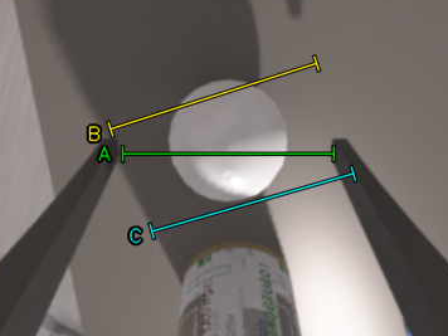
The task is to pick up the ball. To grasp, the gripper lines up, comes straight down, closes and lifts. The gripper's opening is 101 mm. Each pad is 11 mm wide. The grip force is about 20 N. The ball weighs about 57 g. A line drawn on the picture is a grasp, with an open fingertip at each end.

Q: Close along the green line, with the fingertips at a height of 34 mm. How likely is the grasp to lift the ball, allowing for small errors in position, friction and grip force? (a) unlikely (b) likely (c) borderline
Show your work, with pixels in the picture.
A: Open fingertips: (122, 153) and (333, 153)
Way in: clear.
The fingers overlap it by 22 mm from their tips.
Width at the pads: 54 mm
Once gripped, the pads press on it about 10° from head-on.
Weight: about 57 g
Center of mass: (228, 138), 5 mm horizontally from the middle of where it's gripped
The pads can hold that.
Answer: b
